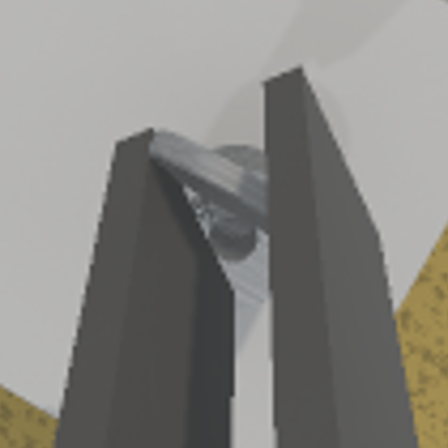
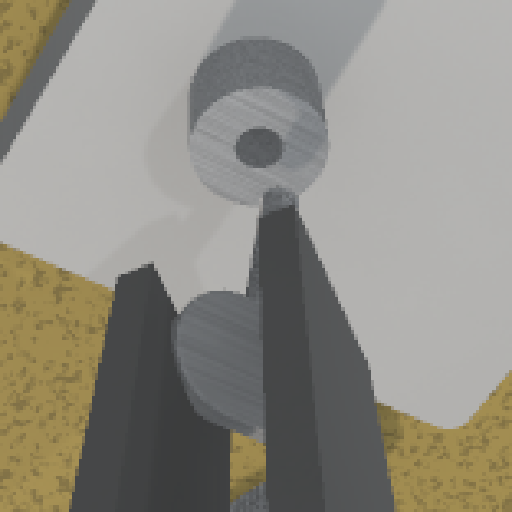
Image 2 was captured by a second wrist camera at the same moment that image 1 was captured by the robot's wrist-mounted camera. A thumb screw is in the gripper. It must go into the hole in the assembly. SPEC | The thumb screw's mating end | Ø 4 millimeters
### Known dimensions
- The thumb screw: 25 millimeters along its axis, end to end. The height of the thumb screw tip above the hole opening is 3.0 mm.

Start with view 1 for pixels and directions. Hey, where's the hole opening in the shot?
(232, 237)

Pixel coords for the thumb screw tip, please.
(211, 204)

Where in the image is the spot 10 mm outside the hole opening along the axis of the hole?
(228, 267)

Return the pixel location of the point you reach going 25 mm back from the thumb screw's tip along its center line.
(246, 188)

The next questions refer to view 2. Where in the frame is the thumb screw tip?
(280, 198)

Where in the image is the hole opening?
(259, 148)

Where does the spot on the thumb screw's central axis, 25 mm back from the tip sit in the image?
(246, 425)

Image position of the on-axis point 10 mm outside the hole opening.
(264, 206)

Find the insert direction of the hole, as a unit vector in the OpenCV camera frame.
[-0.04, -0.44, 0.90]

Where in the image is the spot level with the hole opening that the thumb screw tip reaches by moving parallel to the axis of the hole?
(278, 181)

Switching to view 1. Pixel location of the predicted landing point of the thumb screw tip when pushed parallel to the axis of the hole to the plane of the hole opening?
(213, 197)

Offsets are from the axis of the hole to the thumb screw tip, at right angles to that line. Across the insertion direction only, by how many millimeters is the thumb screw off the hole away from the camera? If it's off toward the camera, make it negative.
-3.7 mm

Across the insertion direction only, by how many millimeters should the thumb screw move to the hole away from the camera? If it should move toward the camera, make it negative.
+3.7 mm

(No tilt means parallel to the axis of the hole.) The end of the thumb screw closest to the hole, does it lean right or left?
It leans left.

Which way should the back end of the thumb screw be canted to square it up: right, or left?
It should be canted left.

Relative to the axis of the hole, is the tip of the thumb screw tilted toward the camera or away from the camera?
Away

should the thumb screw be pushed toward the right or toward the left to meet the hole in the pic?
toward the right

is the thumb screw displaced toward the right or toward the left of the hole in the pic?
toward the left
